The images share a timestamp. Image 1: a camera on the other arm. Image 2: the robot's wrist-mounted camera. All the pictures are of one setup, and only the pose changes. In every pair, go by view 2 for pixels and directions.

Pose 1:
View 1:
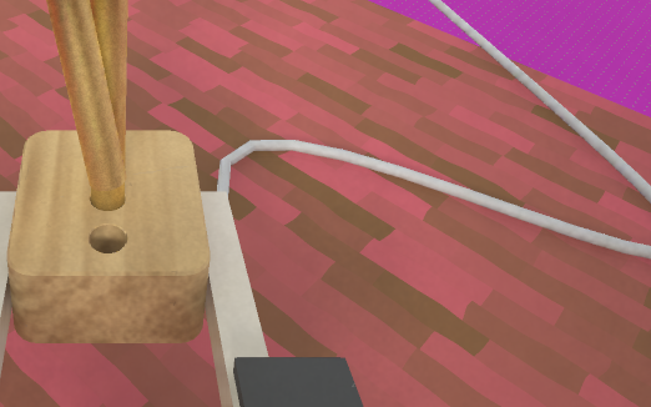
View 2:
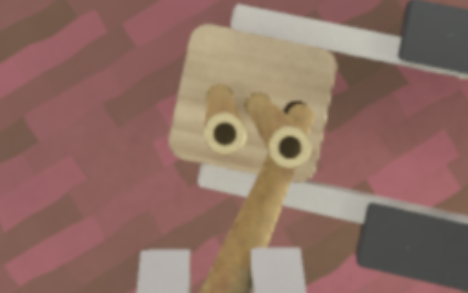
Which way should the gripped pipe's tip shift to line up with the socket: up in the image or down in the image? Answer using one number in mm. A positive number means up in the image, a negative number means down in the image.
0

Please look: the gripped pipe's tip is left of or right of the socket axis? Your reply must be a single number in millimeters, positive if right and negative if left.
0

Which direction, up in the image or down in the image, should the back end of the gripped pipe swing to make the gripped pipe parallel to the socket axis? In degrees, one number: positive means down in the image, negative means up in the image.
-9

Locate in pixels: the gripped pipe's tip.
(301, 116)

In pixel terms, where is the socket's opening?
(296, 113)

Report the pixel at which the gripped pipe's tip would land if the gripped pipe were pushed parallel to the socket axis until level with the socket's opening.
(296, 113)

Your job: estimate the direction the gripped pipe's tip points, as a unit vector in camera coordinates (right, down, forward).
[0.18, -0.11, 0.98]

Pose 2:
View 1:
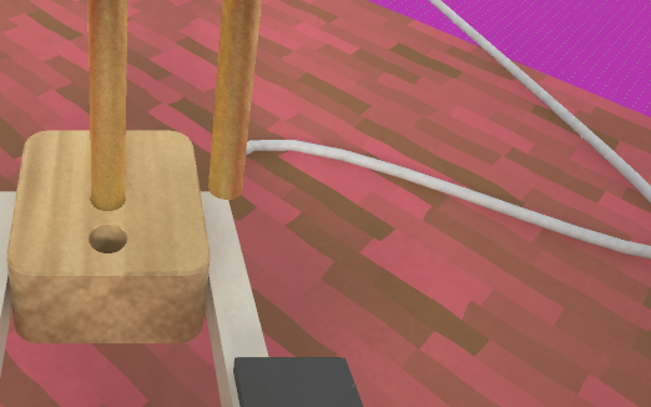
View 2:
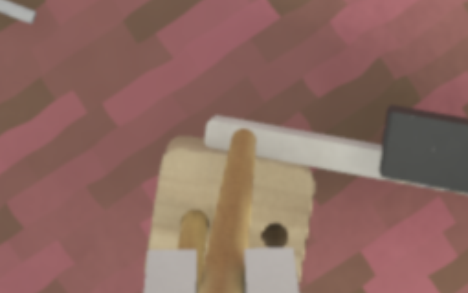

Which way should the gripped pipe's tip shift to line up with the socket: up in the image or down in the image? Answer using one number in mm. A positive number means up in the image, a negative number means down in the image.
-25

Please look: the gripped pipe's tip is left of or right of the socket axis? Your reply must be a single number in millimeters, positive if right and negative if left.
-8

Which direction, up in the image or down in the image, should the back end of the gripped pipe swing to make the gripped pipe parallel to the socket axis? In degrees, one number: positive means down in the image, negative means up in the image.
0

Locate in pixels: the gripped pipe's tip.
(243, 141)

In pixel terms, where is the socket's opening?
(275, 236)

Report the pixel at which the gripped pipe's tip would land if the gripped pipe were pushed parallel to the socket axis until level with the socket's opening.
(243, 140)

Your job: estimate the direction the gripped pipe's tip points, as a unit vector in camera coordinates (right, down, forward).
[0.05, -0.05, 1.00]

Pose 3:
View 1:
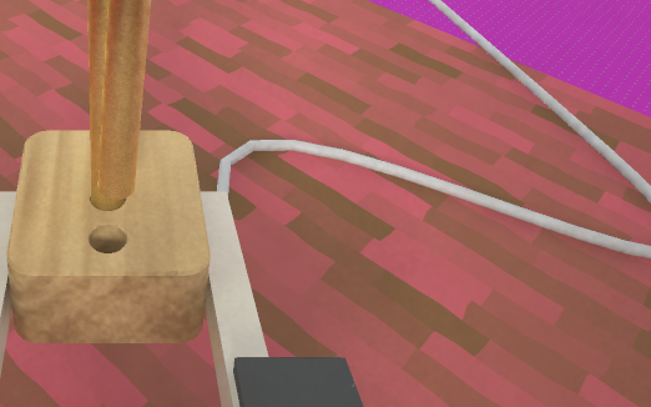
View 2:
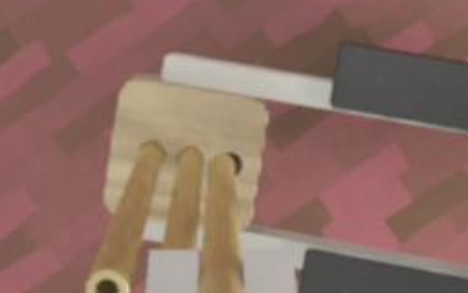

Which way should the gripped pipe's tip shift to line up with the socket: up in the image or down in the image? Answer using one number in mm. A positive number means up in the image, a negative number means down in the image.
-2

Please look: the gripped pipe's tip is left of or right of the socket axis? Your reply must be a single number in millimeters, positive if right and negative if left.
-2

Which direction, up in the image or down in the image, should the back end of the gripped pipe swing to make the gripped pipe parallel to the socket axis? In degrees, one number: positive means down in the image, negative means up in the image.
3

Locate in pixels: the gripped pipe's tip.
(221, 166)

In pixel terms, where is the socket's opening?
(229, 165)

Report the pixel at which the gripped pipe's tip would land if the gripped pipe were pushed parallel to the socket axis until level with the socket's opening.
(221, 158)

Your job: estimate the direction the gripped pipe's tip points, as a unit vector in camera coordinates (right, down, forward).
[0.01, 0.01, 1.00]

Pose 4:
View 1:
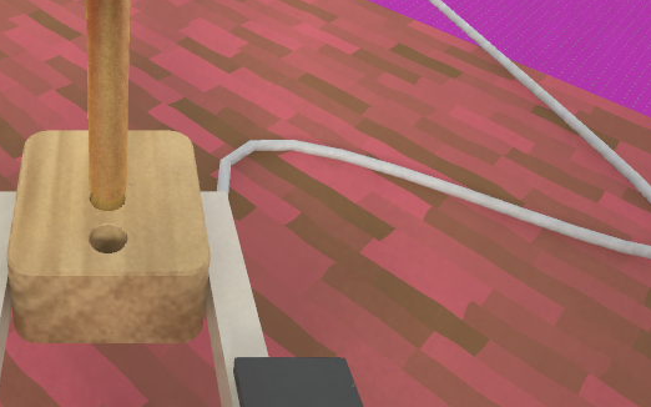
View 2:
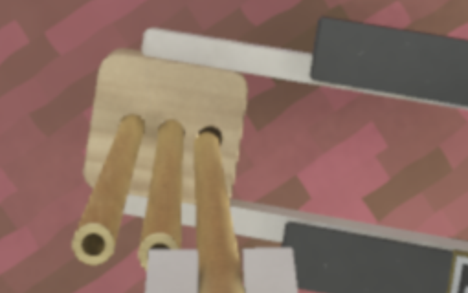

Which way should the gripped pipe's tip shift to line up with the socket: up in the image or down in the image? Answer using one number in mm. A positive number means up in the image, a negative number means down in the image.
0

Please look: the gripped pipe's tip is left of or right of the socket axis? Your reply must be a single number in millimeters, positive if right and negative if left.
-1

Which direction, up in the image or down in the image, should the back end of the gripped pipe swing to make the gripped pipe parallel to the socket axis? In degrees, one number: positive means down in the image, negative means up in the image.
0

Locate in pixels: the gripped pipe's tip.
(206, 145)

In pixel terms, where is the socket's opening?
(209, 138)

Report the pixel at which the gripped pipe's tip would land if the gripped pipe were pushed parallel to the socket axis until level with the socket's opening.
(205, 137)

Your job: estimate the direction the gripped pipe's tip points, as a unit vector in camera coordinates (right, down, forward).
[-0.03, -0.04, 1.00]

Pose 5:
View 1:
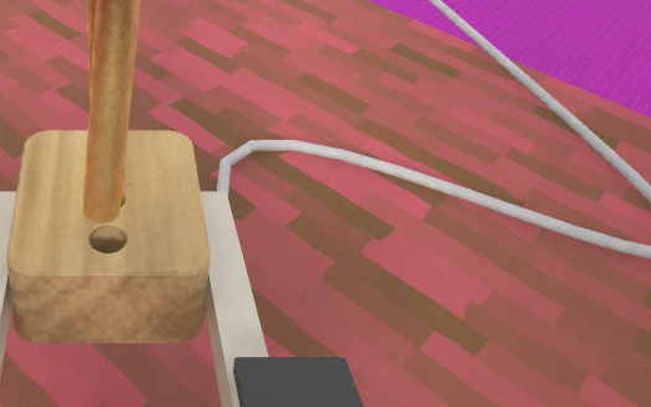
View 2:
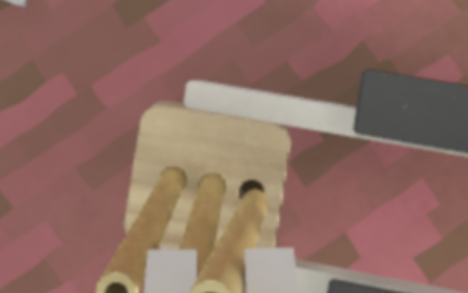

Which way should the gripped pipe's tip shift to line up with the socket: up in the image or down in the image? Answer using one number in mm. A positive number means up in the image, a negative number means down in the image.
1

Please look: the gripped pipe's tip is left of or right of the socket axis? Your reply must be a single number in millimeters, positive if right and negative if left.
1

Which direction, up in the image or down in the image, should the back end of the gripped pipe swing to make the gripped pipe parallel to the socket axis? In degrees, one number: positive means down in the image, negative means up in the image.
4

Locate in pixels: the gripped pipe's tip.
(255, 202)

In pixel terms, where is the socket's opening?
(251, 192)

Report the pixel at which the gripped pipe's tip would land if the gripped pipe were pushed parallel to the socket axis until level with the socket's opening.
(255, 197)

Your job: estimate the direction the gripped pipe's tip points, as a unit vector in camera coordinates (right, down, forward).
[0.08, 0.09, 0.99]

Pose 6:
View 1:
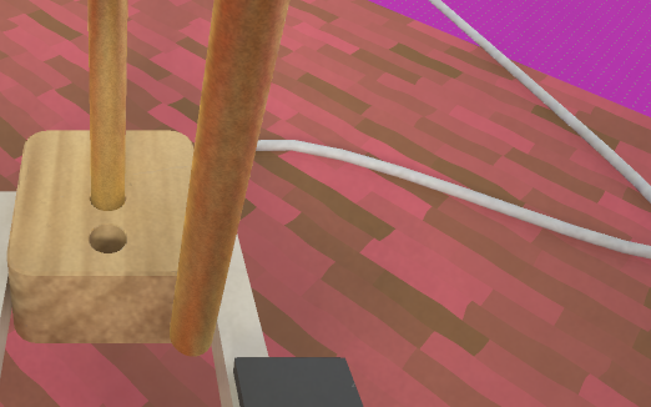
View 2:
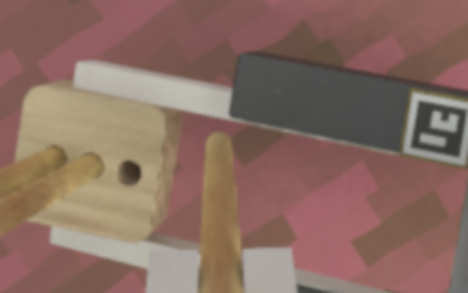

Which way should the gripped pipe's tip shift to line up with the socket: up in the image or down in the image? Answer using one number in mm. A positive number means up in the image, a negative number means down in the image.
-9

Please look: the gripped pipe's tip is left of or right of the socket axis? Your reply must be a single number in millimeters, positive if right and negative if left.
25

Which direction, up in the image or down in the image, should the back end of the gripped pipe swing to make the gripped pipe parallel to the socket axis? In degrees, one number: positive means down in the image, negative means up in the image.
-1

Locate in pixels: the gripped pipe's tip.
(218, 145)

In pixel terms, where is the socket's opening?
(128, 173)

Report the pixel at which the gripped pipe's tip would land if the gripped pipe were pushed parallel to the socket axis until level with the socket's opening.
(221, 142)

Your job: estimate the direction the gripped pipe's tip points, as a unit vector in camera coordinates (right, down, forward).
[0.00, -0.04, 1.00]
